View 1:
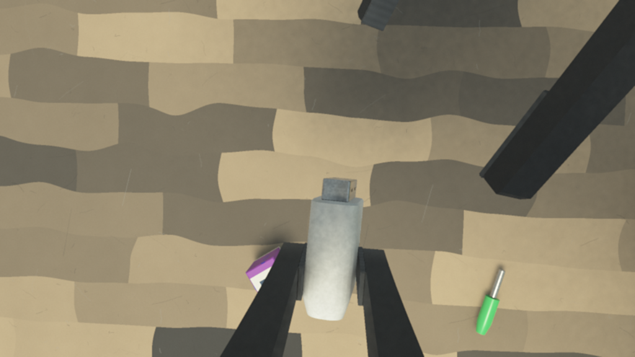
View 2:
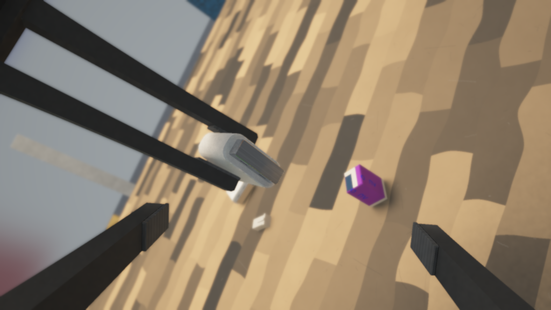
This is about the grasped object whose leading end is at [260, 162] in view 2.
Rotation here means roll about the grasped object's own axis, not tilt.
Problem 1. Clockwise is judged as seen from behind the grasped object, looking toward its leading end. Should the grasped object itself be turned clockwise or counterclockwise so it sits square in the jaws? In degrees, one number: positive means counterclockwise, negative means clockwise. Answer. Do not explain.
-6.2
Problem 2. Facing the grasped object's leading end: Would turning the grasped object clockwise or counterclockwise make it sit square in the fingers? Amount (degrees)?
counterclockwise, 6.2 degrees
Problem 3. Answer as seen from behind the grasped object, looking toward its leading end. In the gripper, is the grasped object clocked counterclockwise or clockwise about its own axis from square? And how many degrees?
counterclockwise, 6.2 degrees
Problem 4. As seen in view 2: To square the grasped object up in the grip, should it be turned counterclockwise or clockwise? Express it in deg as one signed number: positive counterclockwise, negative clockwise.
+6.2
